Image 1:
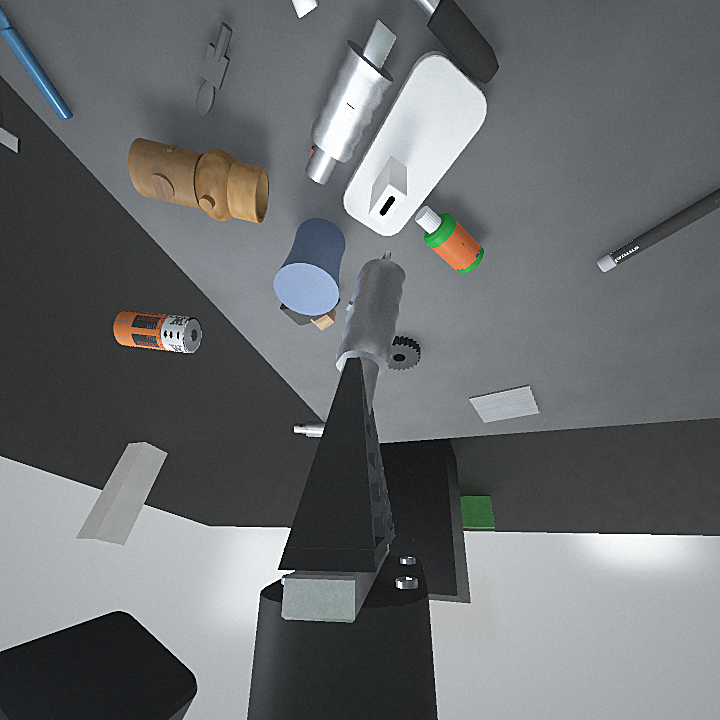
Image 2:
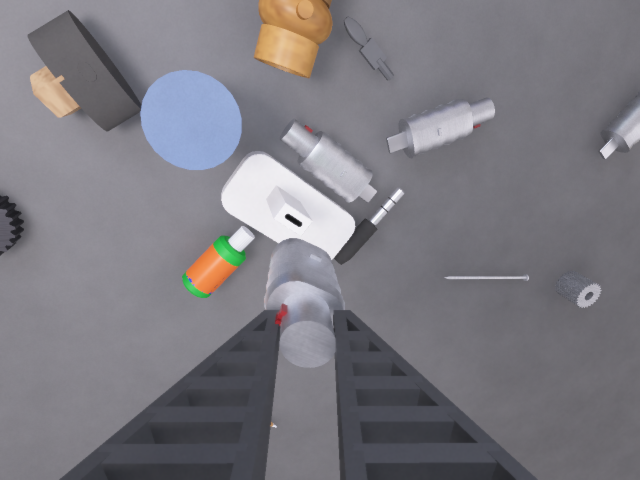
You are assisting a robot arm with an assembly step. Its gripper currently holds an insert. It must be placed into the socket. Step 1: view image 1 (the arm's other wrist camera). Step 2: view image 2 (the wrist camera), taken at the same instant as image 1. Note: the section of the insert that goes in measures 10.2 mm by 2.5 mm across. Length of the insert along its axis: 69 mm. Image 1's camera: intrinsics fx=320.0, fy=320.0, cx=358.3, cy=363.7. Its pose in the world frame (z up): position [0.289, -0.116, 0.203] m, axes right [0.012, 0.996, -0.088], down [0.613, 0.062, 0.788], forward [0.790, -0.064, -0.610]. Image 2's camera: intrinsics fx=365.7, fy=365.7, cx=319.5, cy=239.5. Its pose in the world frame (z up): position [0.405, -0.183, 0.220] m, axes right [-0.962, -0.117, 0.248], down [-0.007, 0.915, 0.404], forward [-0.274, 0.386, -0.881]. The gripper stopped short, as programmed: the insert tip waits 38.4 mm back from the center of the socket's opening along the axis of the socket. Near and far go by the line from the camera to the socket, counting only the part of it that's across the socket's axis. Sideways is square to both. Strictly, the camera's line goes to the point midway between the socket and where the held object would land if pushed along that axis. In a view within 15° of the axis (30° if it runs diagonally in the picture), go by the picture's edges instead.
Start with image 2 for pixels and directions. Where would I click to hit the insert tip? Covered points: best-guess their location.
(300, 253)
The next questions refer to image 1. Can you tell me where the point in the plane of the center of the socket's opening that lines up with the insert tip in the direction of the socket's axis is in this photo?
(387, 214)
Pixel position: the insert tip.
(384, 258)
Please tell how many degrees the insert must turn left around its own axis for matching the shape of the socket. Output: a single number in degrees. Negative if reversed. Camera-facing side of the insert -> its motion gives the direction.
-11
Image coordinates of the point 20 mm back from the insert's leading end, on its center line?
(376, 295)
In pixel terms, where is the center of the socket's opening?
(387, 206)
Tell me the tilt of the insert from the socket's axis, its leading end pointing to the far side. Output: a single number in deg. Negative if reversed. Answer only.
-11
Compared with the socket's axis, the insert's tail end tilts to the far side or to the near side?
Far side
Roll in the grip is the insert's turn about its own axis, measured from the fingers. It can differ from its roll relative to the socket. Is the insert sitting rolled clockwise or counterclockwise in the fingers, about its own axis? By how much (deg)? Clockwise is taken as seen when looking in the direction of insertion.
27 degrees clockwise
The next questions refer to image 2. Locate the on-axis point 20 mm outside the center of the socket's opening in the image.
(301, 235)
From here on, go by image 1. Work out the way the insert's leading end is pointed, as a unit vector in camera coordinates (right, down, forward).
[0.20, -0.88, 0.44]
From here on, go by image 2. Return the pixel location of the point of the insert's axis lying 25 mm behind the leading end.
(302, 275)
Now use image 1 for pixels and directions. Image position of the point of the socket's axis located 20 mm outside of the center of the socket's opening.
(385, 227)
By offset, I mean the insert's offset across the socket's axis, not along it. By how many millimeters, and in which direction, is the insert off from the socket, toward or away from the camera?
4.0 mm away from the camera
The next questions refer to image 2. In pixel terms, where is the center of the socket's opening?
(293, 220)
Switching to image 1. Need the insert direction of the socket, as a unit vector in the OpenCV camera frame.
[0.09, -0.79, 0.61]
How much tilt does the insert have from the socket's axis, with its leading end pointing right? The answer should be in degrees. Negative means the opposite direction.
6
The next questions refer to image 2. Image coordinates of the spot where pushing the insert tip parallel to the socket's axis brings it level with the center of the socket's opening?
(286, 221)
